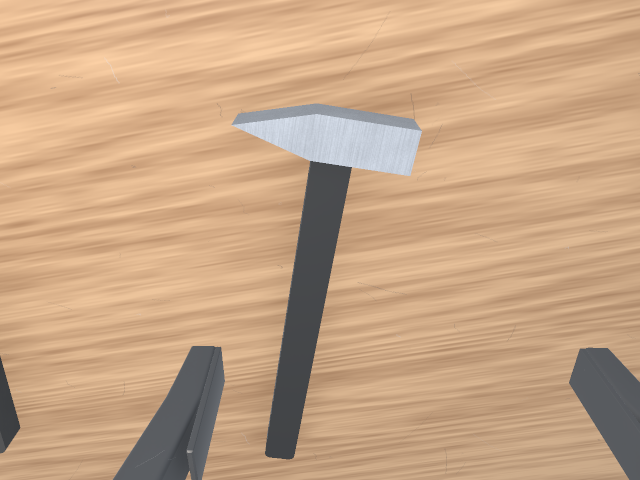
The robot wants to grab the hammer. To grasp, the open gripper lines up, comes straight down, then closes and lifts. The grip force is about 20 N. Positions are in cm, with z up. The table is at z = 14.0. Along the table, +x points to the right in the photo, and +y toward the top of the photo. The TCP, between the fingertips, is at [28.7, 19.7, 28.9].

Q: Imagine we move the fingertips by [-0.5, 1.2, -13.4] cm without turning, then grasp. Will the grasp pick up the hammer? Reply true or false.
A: true

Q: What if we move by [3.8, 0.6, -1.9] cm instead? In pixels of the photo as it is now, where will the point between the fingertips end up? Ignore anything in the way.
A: [509, 311]

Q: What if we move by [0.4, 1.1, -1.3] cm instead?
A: [406, 308]

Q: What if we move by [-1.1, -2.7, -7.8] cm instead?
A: [345, 293]

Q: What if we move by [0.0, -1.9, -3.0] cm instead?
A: [383, 349]

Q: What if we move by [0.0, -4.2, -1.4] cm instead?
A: [384, 428]

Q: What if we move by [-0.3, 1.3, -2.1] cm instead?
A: [382, 288]

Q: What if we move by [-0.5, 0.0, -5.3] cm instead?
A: [366, 271]
